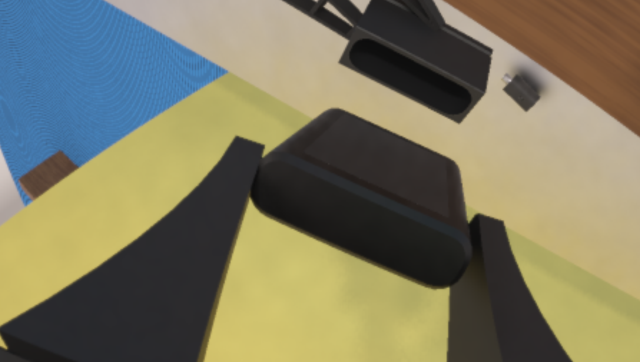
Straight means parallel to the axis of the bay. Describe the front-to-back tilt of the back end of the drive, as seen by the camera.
Leaning toward the camera

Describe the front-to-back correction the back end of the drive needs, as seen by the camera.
Leaning away from the camera

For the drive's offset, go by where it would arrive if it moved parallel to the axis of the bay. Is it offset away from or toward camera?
Toward

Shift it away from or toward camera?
Away

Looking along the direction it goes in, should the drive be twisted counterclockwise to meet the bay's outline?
No.

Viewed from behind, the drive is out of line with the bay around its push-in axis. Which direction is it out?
Counterclockwise

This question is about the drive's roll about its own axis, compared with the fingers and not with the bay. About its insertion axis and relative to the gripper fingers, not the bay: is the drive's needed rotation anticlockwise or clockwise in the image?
anticlockwise

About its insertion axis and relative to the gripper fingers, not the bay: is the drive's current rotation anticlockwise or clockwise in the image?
clockwise

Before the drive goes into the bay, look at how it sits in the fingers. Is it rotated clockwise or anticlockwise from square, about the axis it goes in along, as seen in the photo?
It's rotated clockwise from square.
